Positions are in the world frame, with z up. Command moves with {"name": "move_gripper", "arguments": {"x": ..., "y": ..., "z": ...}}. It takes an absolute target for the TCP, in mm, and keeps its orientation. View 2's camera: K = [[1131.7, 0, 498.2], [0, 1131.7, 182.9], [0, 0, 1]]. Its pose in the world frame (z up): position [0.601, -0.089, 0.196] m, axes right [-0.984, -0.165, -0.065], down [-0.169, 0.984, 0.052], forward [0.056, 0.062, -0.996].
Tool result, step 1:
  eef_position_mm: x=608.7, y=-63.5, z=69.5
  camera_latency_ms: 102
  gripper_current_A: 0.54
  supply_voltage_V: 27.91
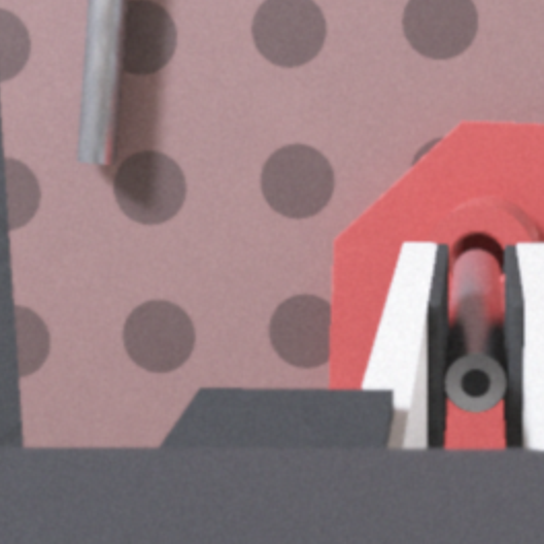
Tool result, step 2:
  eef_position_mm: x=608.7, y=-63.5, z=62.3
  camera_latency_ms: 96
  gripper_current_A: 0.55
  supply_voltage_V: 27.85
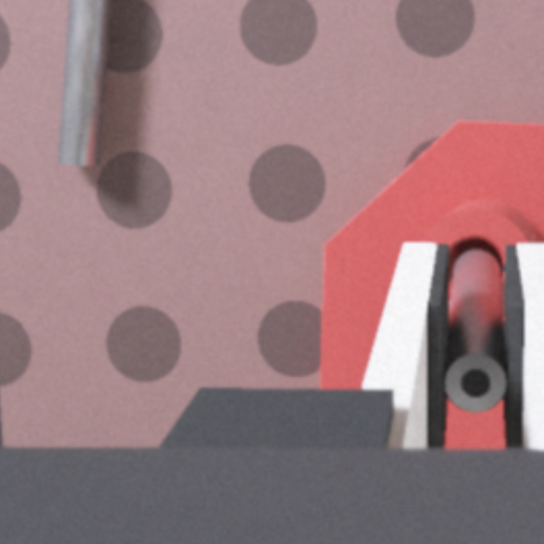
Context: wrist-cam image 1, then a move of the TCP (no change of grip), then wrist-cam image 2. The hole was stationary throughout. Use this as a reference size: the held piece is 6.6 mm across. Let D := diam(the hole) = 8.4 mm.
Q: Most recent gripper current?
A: 0.55 A

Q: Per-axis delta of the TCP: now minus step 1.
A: x=0.0, y=0.0, z=-7.2
